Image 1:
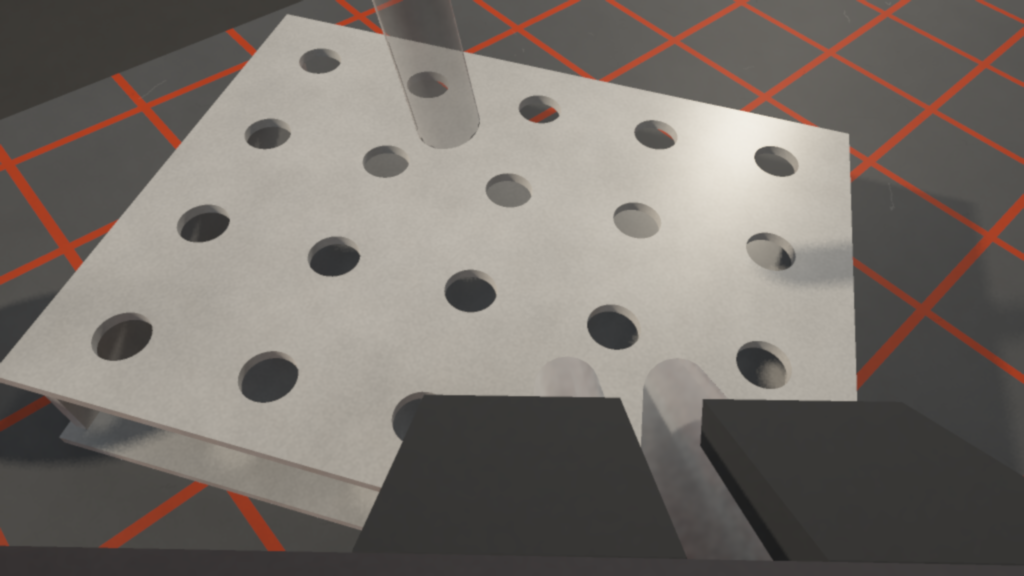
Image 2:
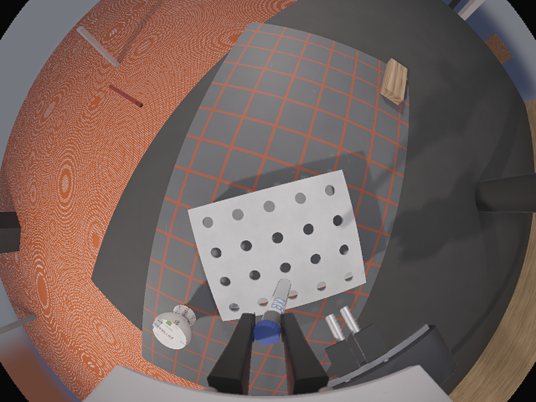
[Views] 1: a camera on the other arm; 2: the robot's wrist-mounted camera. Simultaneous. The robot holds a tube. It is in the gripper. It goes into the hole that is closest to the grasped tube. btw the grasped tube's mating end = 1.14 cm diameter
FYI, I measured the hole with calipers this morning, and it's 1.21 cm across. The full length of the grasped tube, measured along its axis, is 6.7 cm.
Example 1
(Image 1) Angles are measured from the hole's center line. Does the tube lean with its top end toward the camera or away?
away
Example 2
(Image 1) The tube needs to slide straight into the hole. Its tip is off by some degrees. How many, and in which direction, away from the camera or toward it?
4 degrees, toward the camera.
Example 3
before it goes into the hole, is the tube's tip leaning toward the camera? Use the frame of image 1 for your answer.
yes
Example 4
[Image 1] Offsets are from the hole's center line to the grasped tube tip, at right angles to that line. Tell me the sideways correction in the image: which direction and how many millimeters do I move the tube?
Right, 4.0 mm
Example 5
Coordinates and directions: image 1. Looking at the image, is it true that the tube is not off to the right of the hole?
Yes
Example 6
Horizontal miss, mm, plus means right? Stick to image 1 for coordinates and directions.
-4.0 mm
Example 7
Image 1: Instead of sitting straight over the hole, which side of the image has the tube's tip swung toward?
Right
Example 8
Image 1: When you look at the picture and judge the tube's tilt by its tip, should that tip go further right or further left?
The tip should go further left.
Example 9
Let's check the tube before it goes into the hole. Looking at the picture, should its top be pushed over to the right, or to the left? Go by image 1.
Right
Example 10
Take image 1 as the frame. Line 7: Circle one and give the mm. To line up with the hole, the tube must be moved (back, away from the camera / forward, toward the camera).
Forward, toward the camera, 2.4 mm
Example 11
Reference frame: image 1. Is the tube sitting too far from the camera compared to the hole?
Yes
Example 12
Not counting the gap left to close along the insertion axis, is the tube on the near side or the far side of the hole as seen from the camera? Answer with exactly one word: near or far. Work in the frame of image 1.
far
